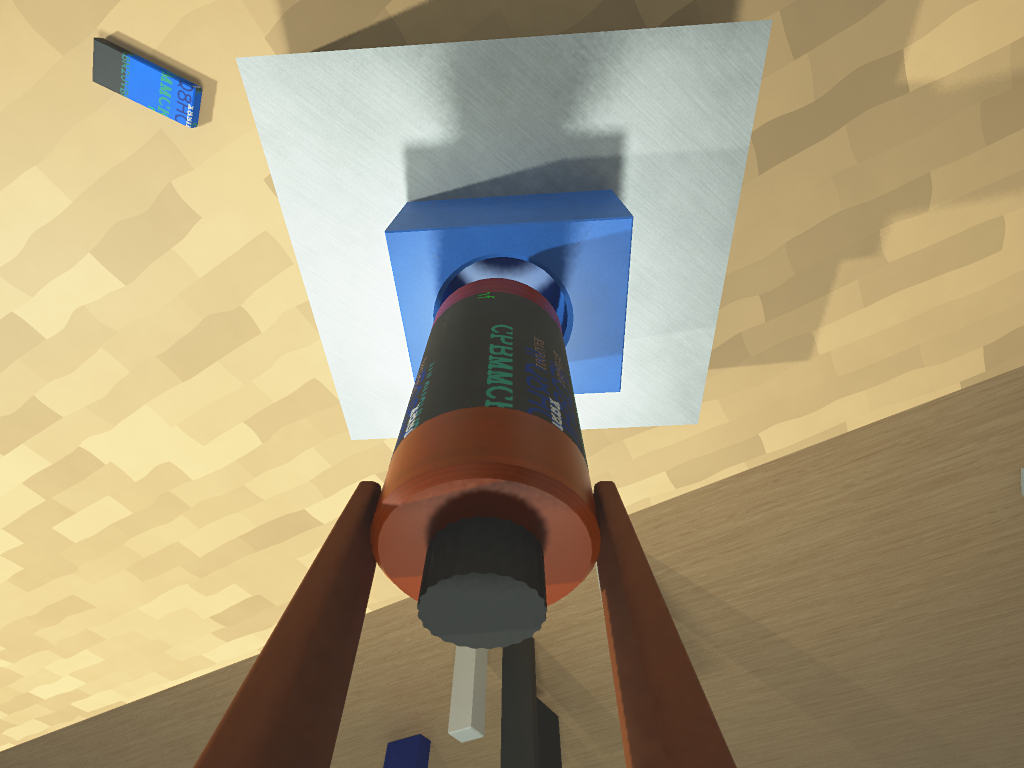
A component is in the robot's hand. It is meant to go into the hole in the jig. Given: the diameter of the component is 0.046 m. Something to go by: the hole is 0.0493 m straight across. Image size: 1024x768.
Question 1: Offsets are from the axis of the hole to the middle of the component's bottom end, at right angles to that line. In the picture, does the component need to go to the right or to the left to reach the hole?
It needs to go to the right.
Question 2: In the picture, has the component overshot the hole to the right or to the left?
It has overshot to the left.
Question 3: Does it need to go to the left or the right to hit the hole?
right
